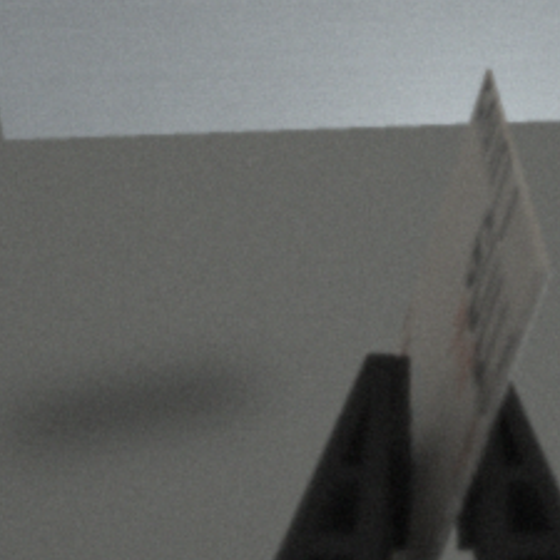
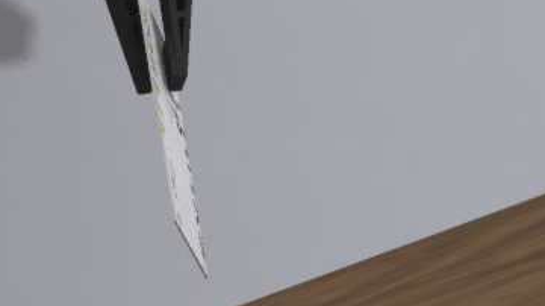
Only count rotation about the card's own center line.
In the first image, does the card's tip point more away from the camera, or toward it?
away
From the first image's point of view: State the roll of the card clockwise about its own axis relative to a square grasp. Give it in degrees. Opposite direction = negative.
17
